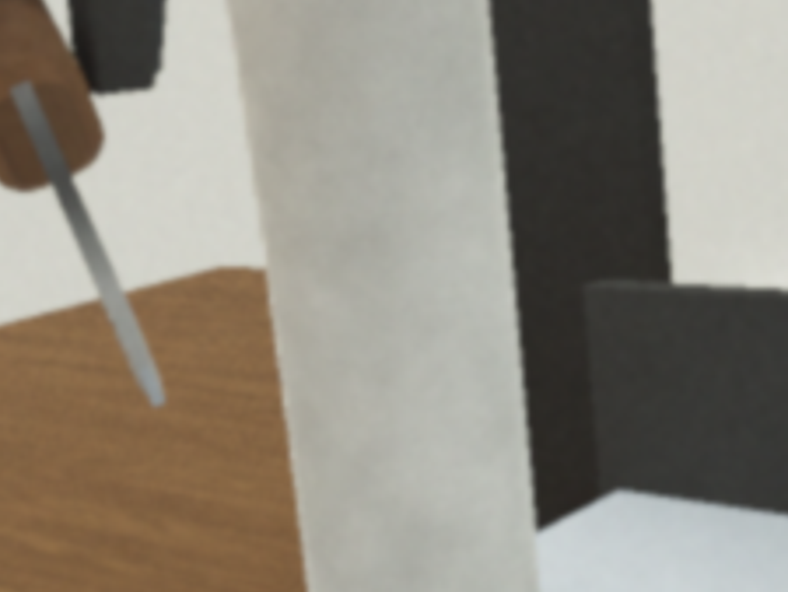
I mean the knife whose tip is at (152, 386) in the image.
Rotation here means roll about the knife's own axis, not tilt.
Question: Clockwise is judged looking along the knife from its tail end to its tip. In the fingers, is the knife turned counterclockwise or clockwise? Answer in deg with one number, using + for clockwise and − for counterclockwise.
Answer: 19
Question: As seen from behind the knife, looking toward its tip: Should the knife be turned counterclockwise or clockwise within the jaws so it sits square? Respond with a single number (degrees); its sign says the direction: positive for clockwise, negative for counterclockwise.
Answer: -19
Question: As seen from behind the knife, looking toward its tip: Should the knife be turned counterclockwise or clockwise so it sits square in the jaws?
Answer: counterclockwise
